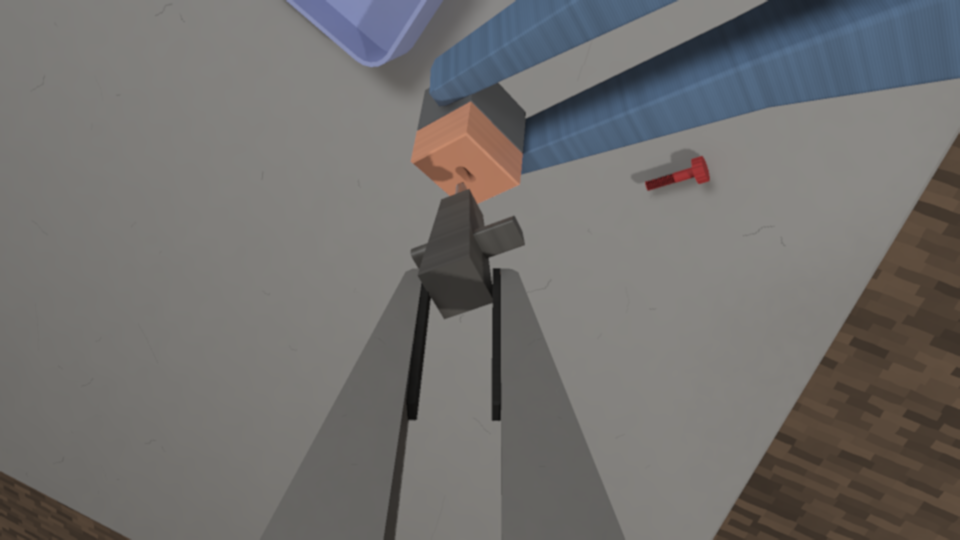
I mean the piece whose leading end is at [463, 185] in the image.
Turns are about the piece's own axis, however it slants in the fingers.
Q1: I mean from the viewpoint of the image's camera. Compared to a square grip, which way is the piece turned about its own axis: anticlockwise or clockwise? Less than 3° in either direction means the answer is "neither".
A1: Anticlockwise
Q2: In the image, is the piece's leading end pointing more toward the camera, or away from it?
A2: Away
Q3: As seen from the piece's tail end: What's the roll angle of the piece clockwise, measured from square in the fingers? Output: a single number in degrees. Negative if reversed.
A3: -24
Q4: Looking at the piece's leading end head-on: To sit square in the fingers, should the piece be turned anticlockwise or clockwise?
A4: Anticlockwise
